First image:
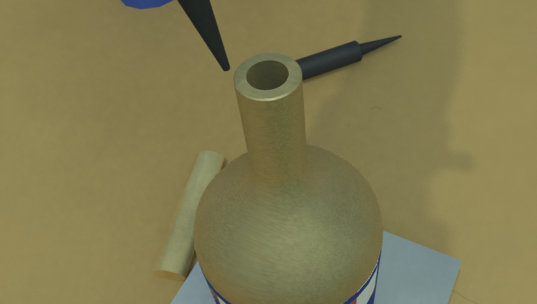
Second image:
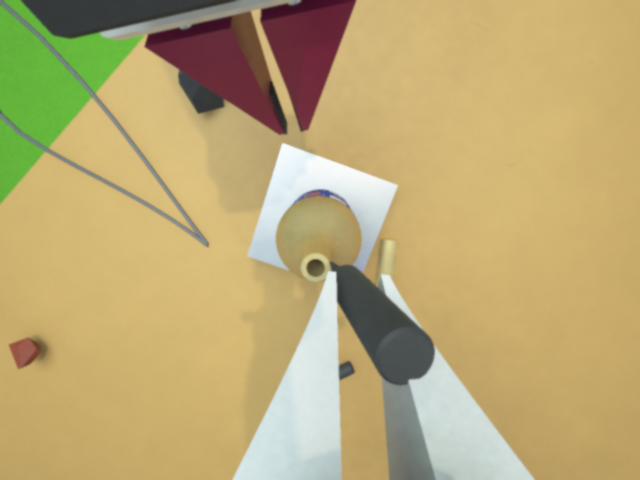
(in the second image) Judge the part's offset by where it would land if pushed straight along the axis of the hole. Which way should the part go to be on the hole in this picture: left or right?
left

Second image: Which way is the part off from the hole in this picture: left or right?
right

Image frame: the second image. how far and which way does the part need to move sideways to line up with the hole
8.0 mm left

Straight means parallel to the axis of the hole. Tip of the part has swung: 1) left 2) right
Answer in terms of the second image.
1

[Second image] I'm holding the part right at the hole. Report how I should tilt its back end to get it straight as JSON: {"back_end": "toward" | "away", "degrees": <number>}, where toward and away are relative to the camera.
{"back_end": "away", "degrees": 3}

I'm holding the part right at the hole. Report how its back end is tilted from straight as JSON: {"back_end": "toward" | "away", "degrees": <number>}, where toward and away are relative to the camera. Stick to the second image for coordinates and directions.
{"back_end": "toward", "degrees": 3}

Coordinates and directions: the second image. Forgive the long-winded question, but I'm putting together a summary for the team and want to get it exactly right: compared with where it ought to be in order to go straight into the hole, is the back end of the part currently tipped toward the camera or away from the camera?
Toward

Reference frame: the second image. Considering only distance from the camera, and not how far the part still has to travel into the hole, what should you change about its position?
Move it farther from the camera

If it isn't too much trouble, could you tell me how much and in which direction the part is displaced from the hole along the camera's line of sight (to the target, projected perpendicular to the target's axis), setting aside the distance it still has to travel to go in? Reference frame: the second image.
5.1 mm toward the camera
